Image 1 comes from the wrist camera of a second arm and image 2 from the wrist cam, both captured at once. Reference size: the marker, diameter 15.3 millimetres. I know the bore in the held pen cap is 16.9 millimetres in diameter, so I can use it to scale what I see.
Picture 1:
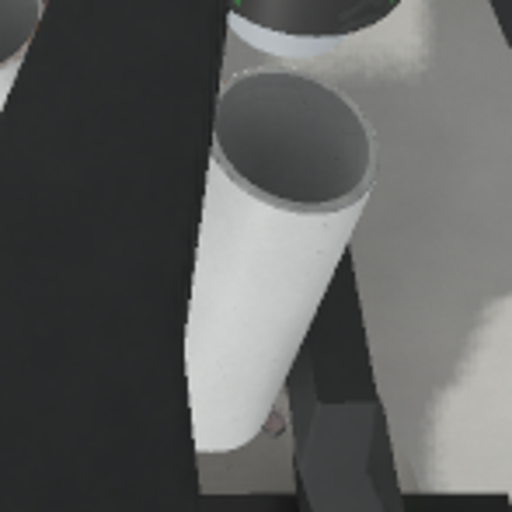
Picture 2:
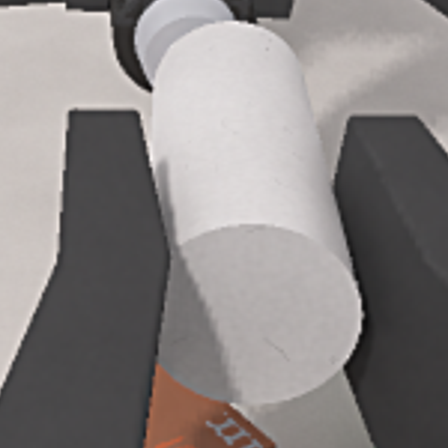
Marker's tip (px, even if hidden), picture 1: (279, 33)
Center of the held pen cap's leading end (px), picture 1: (291, 134)
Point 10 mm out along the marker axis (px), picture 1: (267, 89)
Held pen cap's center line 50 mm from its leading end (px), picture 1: (204, 367)
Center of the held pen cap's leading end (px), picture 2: (227, 90)
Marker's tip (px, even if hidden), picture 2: (195, 76)
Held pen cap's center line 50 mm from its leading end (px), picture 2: (247, 301)
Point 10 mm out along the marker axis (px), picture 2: (203, 109)
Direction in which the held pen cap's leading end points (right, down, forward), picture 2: [0.16, -0.45, 0.88]
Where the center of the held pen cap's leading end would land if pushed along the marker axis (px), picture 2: (215, 50)
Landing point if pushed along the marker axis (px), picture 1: (308, 67)

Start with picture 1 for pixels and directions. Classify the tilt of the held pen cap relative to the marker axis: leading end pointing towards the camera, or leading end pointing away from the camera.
Away

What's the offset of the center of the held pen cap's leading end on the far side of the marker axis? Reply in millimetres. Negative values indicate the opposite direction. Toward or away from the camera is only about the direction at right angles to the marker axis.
-3.2

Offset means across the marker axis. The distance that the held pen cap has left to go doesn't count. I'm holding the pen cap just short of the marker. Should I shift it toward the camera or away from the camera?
I should shift it away from the camera.

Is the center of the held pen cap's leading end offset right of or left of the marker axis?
Right

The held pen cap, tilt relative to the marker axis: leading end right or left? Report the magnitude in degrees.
Right, 4.6°

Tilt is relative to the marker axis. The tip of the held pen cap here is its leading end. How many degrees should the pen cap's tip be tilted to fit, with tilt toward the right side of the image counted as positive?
-4.6°

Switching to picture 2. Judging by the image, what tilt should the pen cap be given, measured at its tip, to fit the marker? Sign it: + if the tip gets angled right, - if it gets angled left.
-4.3°

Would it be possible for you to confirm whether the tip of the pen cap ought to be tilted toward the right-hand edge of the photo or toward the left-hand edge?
It ought to be tilted toward the left-hand edge.

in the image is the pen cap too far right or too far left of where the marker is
too far right

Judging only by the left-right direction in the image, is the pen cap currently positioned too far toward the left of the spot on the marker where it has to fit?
No
